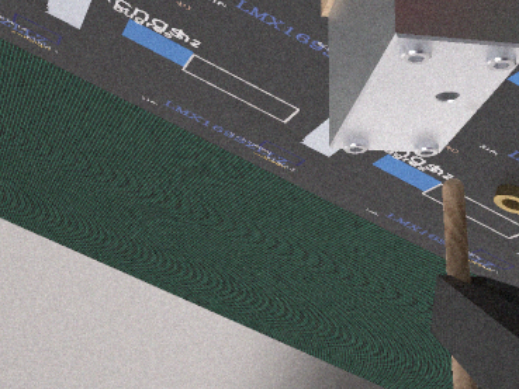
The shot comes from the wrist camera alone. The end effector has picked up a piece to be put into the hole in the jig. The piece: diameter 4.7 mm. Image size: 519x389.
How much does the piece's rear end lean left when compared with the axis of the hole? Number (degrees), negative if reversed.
0
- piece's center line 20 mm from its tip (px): (458, 272)
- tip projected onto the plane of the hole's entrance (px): (447, 97)
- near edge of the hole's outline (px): (447, 92)
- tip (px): (452, 178)
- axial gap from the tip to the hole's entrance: 19 mm
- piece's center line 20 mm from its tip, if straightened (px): (458, 272)
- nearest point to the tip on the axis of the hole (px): (452, 178)
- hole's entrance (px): (447, 97)
